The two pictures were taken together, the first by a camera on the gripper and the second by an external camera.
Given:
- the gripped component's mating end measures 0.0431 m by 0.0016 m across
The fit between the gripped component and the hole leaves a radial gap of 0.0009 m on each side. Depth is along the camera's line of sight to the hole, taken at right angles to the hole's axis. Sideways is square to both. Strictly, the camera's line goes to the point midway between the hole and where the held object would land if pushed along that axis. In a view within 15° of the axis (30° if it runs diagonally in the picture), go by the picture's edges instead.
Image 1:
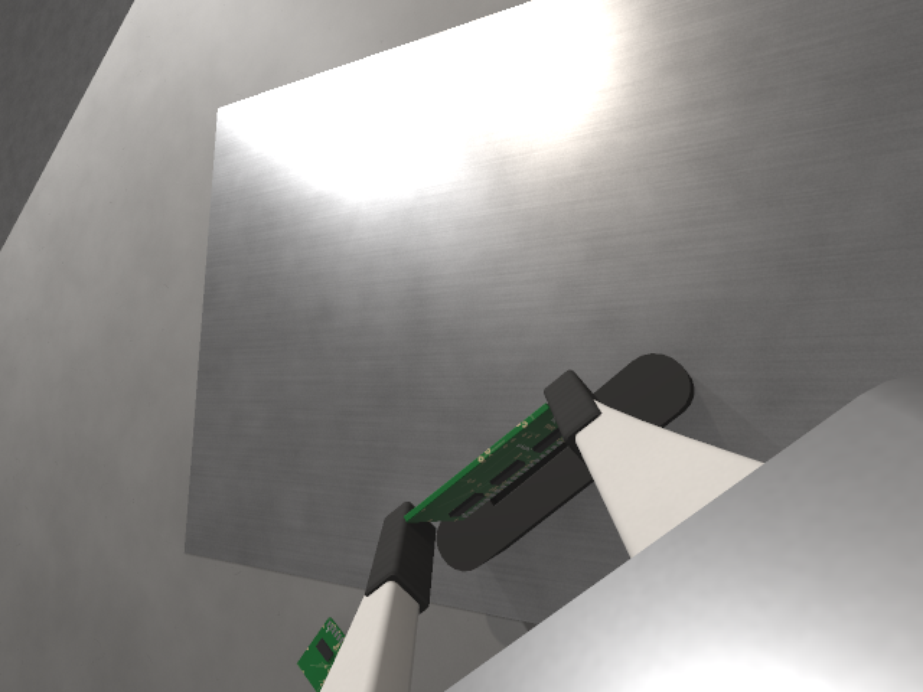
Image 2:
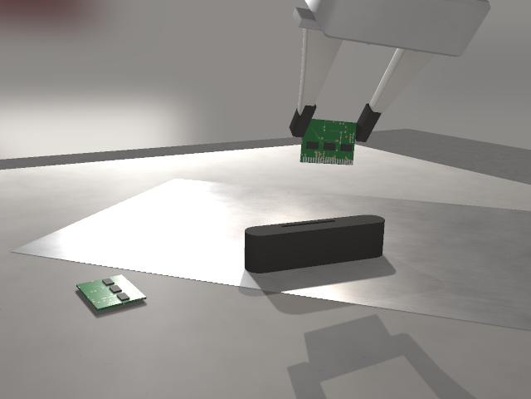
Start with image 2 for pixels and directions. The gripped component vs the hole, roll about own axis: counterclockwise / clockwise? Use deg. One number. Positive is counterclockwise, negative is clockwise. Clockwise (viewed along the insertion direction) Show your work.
Across its leading end, its midline runs from (300, 162) to (351, 165)
Matched to the hole, that would run from (300, 162) to (351, 165)
So it's rolled about 0°
=> 0
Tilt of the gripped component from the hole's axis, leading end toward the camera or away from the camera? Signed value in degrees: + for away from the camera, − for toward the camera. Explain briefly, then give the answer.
If it were straight, the gripped component would be seen about 79° from end-on
It's seen about 88° from end-on
Its rear end leans 88 - 79 = 9° away from the camera, so its leading end points toward the camera
=> -9
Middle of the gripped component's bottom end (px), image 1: (519, 472)
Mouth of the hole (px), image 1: (534, 466)
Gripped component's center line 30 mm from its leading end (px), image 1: (476, 464)
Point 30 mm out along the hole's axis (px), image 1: (504, 475)
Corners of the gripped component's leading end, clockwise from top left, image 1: (461, 515), (577, 423), (581, 428), (464, 519)
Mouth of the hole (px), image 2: (309, 223)
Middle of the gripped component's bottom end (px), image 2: (326, 163)
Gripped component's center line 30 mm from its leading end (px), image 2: (330, 122)
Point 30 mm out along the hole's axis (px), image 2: (310, 185)
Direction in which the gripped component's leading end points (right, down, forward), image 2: [-0.07, 0.99, 0.11]
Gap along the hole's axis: 46.4 mm
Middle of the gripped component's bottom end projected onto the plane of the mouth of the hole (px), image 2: (324, 223)
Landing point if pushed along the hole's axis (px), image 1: (564, 459)
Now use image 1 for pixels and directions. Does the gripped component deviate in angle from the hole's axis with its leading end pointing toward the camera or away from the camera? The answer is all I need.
Away
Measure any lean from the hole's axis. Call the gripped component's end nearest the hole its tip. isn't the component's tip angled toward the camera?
no
